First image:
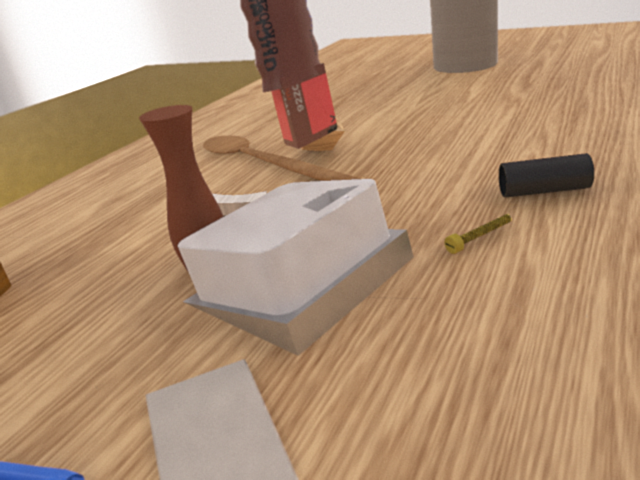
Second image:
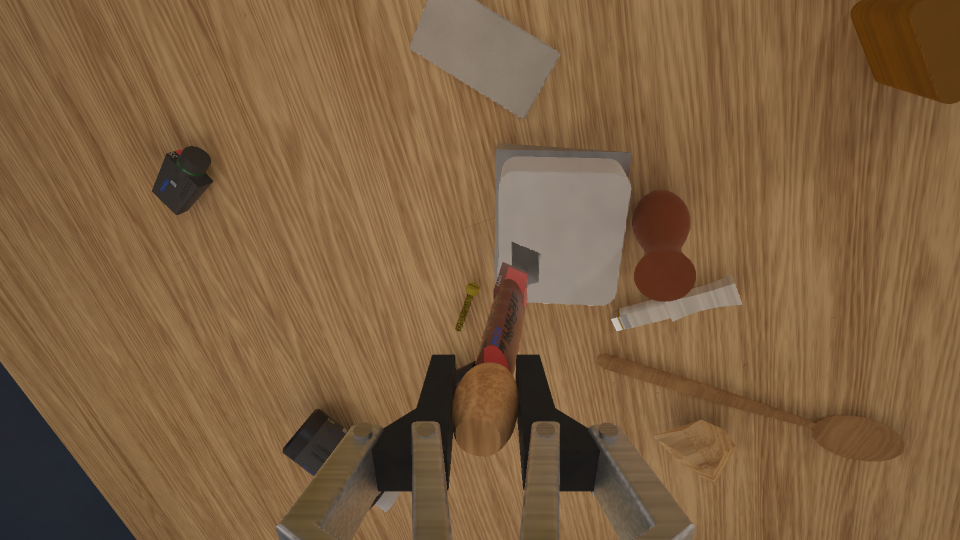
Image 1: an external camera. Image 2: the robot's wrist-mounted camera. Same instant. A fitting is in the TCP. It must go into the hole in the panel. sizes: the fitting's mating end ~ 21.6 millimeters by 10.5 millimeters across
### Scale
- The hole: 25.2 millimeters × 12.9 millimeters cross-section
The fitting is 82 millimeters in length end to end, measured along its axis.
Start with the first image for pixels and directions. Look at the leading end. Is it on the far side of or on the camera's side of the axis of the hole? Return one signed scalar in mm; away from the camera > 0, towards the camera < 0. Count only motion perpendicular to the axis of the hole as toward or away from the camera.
-6

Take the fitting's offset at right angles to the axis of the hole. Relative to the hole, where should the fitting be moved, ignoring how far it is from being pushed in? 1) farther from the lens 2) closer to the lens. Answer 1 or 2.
1

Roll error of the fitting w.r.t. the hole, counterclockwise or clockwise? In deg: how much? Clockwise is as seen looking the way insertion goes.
Counterclockwise, 0.5°

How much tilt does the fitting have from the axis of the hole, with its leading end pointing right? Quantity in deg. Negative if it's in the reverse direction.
-3.5

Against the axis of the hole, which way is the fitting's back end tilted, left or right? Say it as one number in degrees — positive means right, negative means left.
3.5

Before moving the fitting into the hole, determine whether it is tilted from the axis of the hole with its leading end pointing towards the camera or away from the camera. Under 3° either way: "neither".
Away

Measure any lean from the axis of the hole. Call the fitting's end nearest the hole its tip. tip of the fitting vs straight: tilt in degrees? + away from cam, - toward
+3.7°
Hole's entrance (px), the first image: [327, 197]
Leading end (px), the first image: [308, 139]
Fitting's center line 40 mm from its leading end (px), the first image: [279, 20]
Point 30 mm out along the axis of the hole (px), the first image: [303, 120]
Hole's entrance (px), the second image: [524, 267]
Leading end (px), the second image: [515, 285]
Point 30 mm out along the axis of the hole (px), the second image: [523, 301]
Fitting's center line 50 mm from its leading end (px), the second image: [496, 361]
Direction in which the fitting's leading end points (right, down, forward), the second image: [0.17, -0.46, 0.87]
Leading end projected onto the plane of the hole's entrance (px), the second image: [516, 258]
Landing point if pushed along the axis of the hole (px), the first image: [327, 202]
